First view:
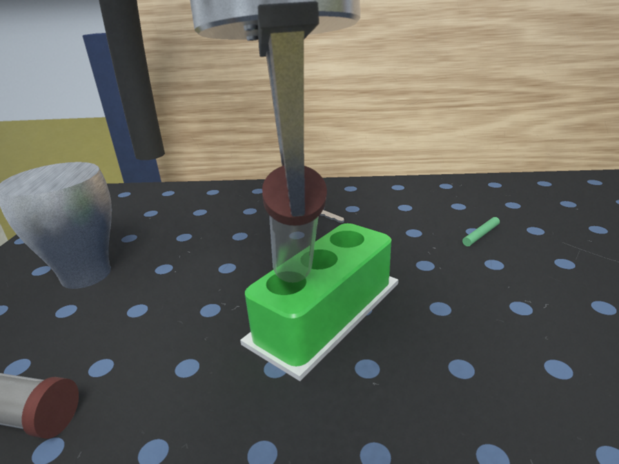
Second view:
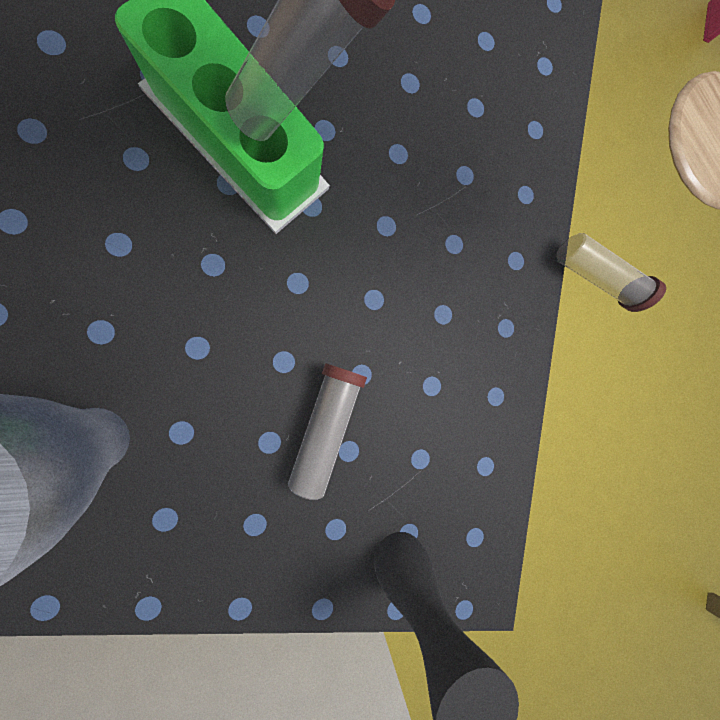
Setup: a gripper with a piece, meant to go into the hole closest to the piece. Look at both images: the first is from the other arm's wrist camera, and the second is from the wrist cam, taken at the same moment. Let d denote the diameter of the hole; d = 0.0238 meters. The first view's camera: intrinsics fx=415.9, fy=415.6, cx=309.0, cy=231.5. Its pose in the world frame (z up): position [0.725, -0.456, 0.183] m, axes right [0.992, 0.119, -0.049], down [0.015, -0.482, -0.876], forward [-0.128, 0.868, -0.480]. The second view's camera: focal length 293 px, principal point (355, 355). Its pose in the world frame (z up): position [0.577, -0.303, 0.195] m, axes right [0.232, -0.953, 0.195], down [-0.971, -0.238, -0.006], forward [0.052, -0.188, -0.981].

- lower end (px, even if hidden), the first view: (292, 264)
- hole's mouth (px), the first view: (286, 282)
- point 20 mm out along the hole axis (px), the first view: (283, 253)
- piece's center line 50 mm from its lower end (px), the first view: (293, 221)
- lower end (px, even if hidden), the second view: (249, 115)
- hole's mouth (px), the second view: (263, 139)
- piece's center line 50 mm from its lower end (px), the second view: (310, 27)
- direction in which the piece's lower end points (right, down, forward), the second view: [-0.69, 0.03, 0.72]
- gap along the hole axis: 8 mm
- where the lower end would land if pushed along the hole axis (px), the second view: (252, 128)
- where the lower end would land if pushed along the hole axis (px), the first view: (293, 276)

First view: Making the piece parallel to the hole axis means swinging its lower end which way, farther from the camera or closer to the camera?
closer

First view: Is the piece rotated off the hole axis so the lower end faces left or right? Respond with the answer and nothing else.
left

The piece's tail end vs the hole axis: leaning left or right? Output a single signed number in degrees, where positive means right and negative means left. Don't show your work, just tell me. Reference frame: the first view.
2

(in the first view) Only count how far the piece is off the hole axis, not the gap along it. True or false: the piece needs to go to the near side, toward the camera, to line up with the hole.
True

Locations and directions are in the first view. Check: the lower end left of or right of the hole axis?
right

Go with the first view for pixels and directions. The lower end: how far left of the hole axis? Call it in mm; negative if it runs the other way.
-4

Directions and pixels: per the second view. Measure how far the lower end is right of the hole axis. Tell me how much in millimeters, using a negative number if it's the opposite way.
-5

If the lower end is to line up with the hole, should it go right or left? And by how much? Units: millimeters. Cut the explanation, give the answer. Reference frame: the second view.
right, 5 mm
